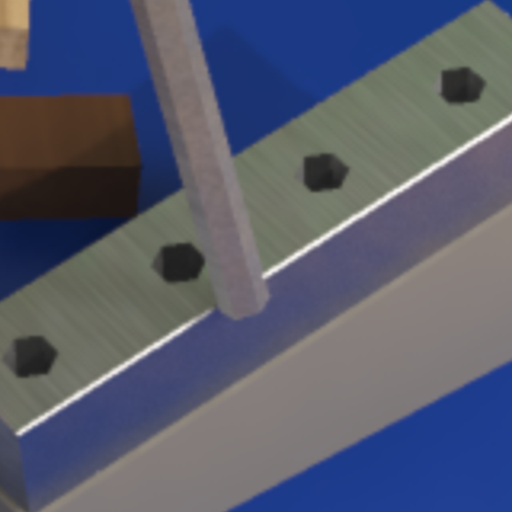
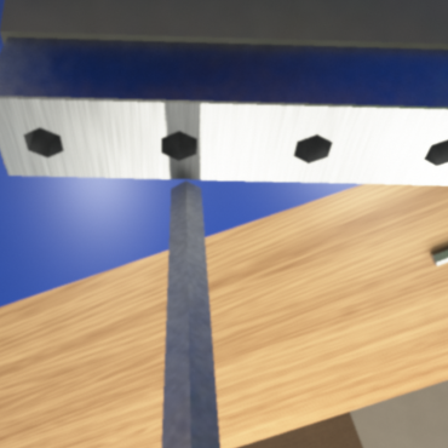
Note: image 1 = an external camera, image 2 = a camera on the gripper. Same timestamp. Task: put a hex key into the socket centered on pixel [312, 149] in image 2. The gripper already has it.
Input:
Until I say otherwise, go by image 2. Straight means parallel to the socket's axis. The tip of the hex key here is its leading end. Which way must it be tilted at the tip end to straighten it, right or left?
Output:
right

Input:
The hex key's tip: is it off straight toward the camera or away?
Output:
Away, by 19°.

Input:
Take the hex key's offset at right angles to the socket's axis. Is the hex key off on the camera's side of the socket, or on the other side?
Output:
the other side

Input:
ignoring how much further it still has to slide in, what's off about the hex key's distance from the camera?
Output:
it's too far

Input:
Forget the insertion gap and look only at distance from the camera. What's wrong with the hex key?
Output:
Too far from the camera.

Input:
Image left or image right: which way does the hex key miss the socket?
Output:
Image left

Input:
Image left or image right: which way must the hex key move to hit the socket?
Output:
Image right
